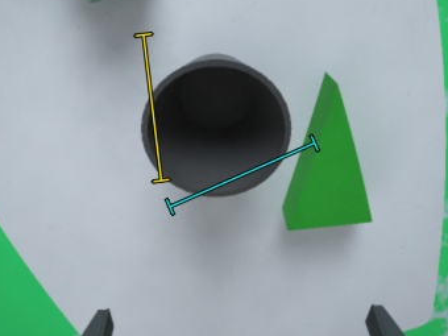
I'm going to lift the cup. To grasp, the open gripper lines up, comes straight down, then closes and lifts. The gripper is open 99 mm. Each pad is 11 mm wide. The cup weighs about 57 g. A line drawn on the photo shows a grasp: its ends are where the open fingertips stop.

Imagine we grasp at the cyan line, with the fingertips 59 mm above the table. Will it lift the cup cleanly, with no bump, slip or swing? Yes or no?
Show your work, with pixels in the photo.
Open fingertips: (169, 206) and (314, 143)
Way in: clear.
The fingers overlap it by 13 mm from their tips.
They only catch its edge, so the first finger pushes it aside.
Answer: No
